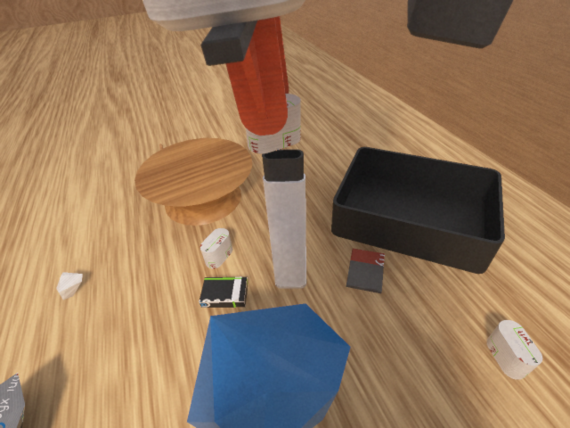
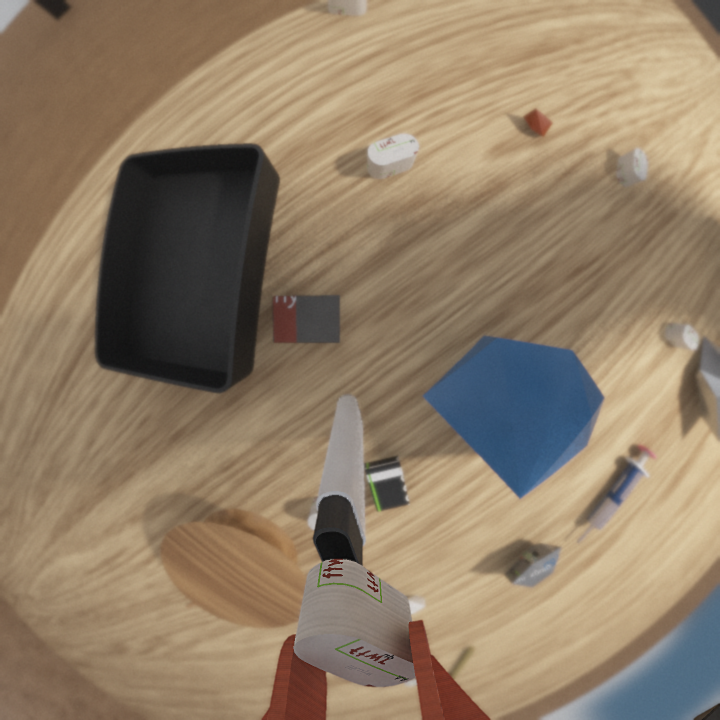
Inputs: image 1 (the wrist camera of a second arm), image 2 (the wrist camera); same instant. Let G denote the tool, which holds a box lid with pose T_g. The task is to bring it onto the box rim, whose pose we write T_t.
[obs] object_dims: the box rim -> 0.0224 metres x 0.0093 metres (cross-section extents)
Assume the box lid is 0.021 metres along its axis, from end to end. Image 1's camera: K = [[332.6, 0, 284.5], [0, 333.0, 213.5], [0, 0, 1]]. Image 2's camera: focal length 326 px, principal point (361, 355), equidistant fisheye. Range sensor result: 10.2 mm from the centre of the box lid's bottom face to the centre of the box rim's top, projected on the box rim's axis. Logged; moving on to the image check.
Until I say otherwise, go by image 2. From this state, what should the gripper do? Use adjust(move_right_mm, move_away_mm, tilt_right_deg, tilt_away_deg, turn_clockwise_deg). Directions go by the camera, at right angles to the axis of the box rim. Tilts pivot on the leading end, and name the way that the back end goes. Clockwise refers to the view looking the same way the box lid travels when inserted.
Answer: adjust(-5.4, -1.9, 0, 1, 29)
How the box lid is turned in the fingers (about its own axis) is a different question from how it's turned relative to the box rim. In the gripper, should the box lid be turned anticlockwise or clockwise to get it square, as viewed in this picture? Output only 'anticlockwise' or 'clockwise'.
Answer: clockwise
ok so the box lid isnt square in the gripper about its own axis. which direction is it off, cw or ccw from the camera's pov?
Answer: ccw
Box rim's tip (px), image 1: (282, 154)
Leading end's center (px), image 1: (274, 142)
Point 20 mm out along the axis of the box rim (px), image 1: (280, 119)
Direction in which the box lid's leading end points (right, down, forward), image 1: [0.03, 0.73, 0.68]
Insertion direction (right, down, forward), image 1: [0.05, 0.73, 0.68]
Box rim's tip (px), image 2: (338, 559)
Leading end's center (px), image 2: (359, 593)
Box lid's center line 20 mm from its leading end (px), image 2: (359, 663)
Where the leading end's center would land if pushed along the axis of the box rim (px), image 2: (359, 564)
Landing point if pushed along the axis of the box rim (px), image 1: (276, 159)
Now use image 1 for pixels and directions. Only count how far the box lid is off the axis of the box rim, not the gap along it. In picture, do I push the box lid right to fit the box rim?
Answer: Yes
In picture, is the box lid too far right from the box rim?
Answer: No
